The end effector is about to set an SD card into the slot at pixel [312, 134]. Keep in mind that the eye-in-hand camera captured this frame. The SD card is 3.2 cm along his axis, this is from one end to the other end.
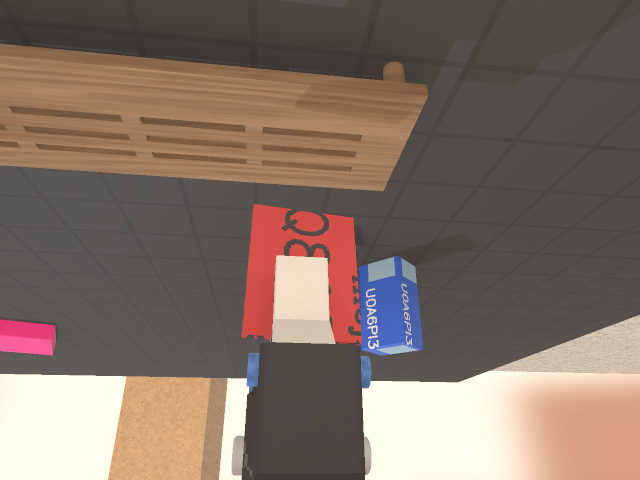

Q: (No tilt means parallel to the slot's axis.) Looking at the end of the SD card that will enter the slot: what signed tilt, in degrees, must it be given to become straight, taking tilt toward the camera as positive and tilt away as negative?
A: 9°

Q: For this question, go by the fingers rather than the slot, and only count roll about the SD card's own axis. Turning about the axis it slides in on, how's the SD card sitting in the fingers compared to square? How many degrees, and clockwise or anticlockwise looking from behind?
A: 7 degrees clockwise

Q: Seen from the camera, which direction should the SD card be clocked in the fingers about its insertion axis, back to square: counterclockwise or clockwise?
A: counterclockwise

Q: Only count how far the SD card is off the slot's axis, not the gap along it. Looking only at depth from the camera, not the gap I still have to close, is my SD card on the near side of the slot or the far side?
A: It's on the far side.

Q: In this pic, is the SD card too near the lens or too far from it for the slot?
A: Too far

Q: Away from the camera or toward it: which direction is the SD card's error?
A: Away from the camera.

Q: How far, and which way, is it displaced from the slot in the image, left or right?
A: 2 mm left

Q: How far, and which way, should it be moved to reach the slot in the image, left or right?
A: 2 mm right

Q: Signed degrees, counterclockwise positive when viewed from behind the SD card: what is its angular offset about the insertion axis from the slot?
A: -7

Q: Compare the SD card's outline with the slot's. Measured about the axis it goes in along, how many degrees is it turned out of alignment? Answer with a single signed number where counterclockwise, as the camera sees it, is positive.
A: -7 degrees

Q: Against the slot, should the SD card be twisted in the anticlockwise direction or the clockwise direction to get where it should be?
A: anticlockwise
